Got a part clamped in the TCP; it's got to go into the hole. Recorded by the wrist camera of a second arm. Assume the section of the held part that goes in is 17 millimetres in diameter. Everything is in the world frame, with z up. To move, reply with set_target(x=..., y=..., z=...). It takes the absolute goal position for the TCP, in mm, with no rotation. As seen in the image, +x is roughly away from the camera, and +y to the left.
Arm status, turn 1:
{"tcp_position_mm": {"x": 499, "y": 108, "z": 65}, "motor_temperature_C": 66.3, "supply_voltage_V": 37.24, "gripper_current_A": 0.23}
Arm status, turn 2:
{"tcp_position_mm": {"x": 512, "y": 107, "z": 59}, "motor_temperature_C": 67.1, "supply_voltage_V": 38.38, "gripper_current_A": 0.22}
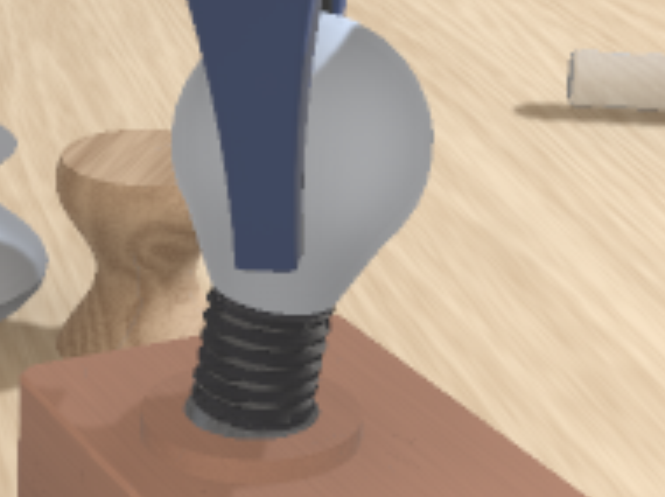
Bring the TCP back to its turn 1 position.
set_target(x=499, y=108, z=65)

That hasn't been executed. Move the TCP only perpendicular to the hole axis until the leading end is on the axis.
set_target(x=513, y=107, z=59)
